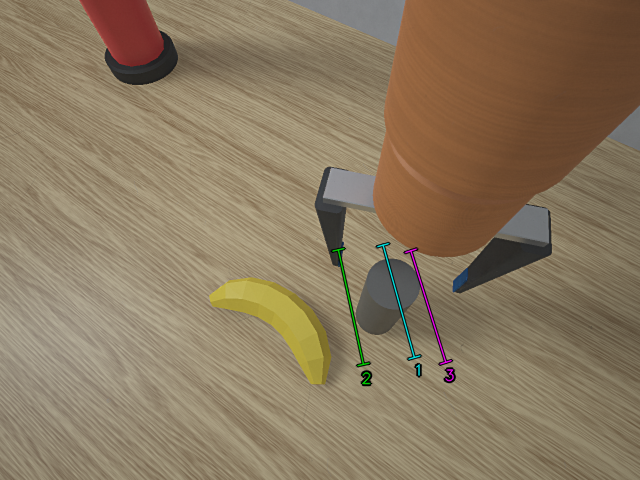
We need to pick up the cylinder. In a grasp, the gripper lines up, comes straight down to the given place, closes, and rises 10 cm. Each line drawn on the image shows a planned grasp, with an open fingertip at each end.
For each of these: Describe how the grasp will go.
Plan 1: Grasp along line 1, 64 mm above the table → It's held firmly, and lifts cleanly.
